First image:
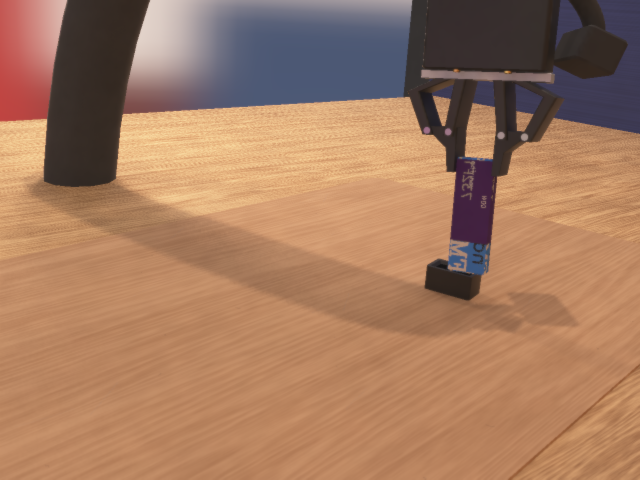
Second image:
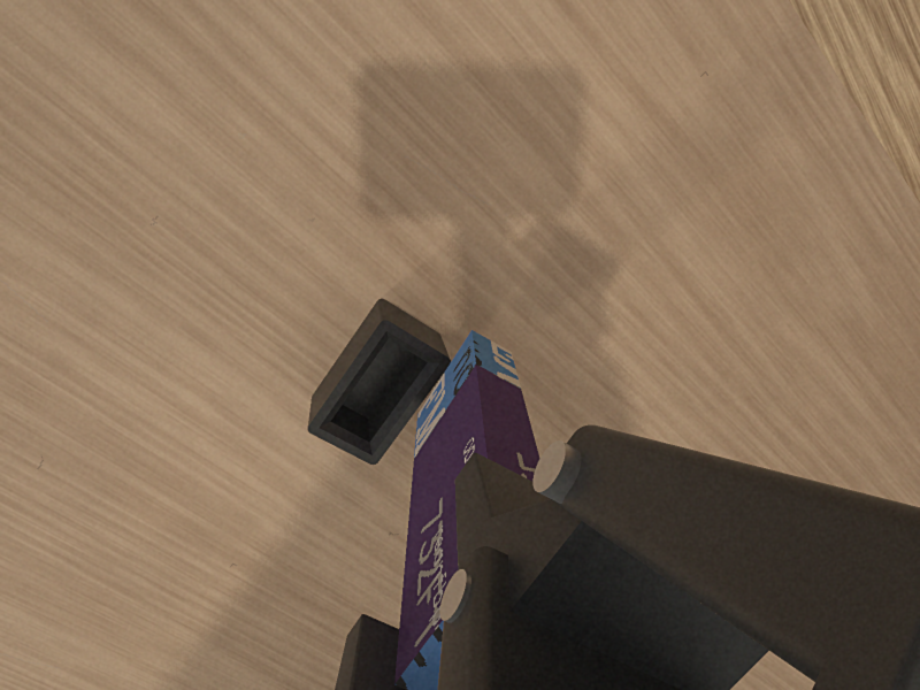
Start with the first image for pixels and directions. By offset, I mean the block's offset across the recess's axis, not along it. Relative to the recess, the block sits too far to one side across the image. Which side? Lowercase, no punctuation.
right

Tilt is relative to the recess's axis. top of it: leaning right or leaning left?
left

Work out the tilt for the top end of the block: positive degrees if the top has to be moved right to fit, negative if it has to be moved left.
+2°

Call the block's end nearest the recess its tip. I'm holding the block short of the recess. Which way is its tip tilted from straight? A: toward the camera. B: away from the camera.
A

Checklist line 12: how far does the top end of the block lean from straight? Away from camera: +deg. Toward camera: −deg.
8°

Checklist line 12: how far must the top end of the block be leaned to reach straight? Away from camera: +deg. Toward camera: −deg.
-8°

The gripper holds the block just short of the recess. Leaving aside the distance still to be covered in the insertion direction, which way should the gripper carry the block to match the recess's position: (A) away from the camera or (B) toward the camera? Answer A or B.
A

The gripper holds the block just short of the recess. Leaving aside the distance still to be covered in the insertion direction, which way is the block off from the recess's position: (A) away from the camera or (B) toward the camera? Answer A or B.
B
